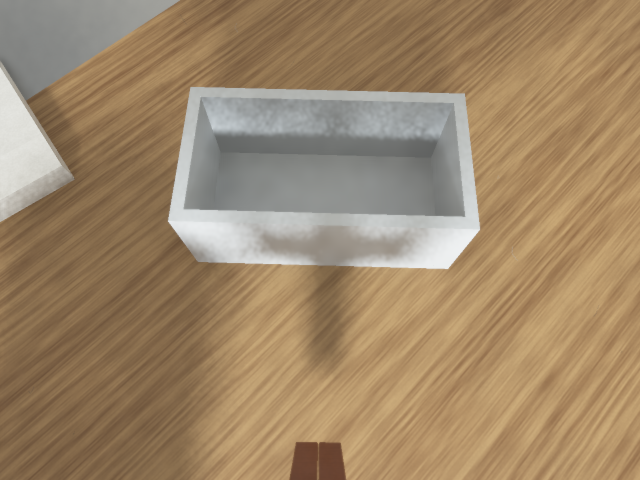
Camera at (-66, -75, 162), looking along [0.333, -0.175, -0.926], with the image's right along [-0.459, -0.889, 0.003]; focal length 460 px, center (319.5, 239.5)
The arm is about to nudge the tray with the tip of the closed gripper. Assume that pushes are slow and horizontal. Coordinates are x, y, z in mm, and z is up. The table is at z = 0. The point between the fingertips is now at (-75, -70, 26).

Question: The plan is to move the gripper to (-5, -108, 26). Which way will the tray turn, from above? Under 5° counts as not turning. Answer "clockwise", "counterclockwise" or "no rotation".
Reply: no rotation

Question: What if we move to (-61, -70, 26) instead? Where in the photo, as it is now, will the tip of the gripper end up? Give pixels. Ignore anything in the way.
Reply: (293, 420)

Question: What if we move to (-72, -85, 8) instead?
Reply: (356, 430)
